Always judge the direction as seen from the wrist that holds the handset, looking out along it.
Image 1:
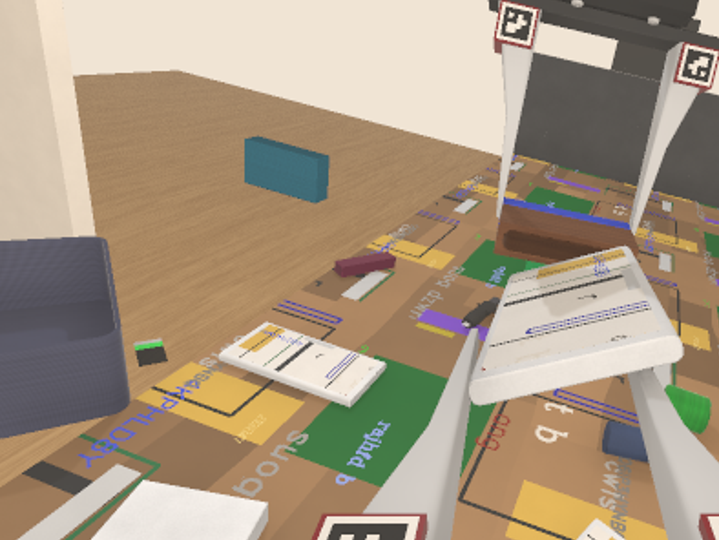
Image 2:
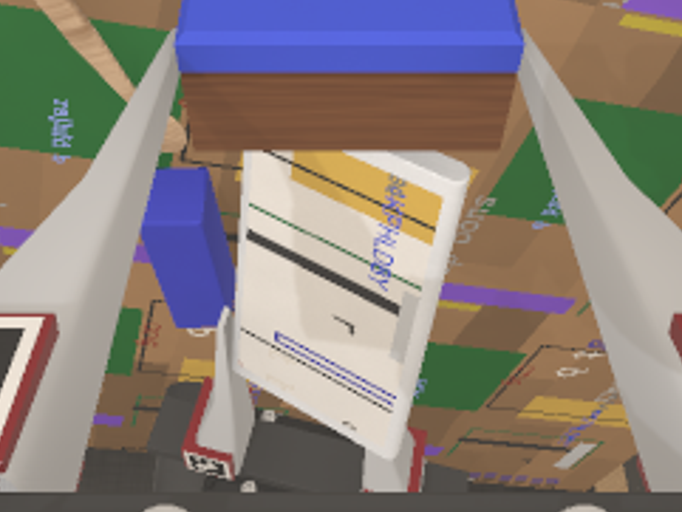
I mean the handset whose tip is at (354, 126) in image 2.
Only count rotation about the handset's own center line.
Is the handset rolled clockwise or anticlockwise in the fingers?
anticlockwise
